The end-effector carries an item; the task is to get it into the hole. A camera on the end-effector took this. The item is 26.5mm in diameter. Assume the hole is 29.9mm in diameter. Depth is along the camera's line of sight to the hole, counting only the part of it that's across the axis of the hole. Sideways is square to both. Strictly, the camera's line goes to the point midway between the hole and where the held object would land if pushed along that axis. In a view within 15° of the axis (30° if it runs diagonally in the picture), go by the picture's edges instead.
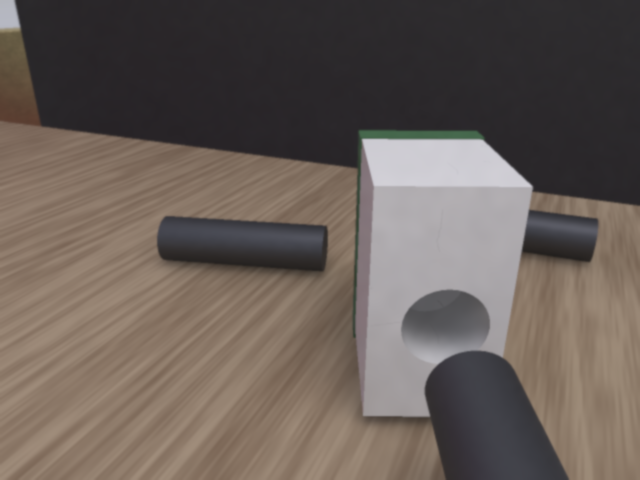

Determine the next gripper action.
It's lined up and straight, so push it straight in.
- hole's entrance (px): (445, 328)
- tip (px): (470, 388)
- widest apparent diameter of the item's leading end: 94 px
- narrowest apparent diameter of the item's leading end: 72 px
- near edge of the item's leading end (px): (458, 353)
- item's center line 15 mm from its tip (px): (484, 426)
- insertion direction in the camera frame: [0.01, -0.42, 0.91]
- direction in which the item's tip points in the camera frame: [0.01, -0.42, 0.91]
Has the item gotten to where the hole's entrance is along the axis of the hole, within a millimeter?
no
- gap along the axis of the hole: 30.4 mm
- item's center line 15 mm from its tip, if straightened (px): (484, 426)
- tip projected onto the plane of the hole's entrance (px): (448, 328)
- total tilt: 0°
